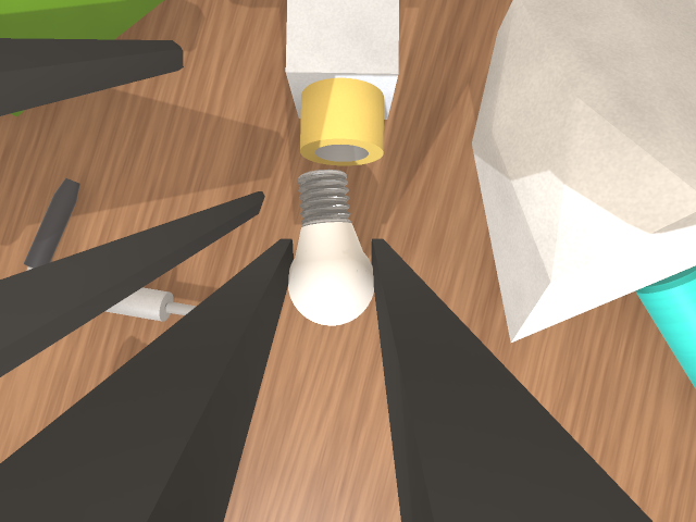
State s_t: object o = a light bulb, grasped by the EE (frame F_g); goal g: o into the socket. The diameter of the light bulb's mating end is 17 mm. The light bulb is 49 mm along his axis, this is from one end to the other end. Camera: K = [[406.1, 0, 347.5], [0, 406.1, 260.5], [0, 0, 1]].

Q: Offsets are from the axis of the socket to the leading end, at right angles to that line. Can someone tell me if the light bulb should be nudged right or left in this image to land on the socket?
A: It should be nudged right.
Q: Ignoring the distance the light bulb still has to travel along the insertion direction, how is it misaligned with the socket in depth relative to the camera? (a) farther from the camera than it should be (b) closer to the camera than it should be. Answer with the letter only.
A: b
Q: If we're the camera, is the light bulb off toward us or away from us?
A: toward us
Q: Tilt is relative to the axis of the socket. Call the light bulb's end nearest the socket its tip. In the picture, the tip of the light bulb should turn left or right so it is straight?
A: right
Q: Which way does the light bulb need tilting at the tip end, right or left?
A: Right
